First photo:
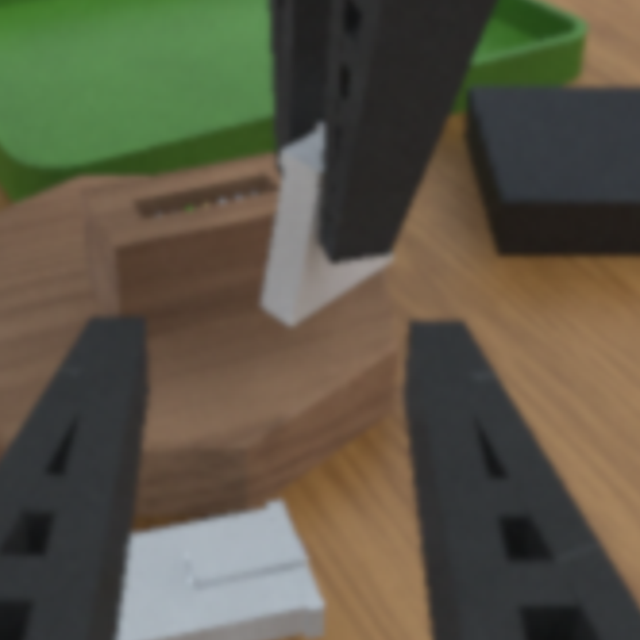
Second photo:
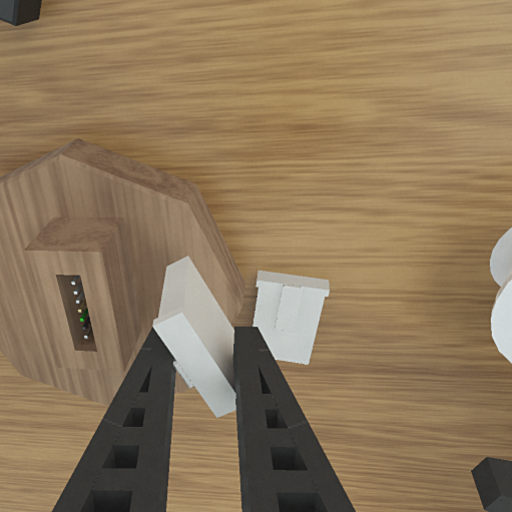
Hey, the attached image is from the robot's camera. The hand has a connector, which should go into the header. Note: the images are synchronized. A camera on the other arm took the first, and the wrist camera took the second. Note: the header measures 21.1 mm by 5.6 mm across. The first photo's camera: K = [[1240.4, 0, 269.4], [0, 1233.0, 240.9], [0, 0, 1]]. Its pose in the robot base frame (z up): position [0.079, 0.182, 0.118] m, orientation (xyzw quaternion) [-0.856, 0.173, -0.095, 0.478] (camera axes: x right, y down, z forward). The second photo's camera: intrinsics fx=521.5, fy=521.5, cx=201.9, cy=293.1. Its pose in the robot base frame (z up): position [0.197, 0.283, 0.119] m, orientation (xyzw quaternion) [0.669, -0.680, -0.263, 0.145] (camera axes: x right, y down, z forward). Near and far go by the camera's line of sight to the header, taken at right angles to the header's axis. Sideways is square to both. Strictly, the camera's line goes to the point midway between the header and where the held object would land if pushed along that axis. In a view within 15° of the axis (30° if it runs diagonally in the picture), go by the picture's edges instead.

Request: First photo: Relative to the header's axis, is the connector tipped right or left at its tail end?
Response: right
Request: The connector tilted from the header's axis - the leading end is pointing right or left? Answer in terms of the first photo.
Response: left
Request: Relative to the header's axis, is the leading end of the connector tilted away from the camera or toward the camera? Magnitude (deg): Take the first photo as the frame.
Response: away, 6°
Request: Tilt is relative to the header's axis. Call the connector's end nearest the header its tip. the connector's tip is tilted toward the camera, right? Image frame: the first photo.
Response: no
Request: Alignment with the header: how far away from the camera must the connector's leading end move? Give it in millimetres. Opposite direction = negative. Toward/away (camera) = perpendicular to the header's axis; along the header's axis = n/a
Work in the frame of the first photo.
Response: 24.6
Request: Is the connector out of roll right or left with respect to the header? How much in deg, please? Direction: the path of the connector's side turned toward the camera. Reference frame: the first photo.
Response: right, 26°
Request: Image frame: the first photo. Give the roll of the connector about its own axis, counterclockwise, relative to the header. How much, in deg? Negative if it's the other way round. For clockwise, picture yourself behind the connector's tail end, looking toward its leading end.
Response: 26
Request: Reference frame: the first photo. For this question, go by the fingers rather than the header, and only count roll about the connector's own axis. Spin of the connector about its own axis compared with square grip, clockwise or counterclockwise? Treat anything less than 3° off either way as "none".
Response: counterclockwise
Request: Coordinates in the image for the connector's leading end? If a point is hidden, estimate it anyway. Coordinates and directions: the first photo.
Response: (328, 284)
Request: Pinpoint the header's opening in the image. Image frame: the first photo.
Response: (206, 195)
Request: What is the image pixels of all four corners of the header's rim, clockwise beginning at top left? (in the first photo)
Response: (130, 201), (266, 173), (281, 190), (142, 219)
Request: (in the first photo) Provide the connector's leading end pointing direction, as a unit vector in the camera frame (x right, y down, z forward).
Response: [-0.13, 0.78, 0.61]
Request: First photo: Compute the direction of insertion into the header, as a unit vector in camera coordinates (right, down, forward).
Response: [0.00, 0.85, 0.52]
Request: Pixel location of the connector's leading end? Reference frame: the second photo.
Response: (202, 299)
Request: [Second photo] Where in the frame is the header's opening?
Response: (77, 314)
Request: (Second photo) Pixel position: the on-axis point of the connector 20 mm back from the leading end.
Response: (200, 355)
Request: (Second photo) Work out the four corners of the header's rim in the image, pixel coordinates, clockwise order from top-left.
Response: (55, 274), (80, 275), (97, 351), (74, 350)
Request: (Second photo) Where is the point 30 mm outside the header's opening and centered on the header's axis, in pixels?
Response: (18, 413)
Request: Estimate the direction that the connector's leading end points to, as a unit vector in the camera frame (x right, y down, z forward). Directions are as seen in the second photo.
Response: [0.01, -0.48, 0.88]
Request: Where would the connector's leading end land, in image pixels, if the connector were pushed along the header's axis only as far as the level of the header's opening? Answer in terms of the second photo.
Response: (202, 297)
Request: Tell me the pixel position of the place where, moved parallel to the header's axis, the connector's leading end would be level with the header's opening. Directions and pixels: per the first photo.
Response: (328, 288)
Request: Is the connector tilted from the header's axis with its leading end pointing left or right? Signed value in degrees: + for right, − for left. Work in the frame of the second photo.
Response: -5
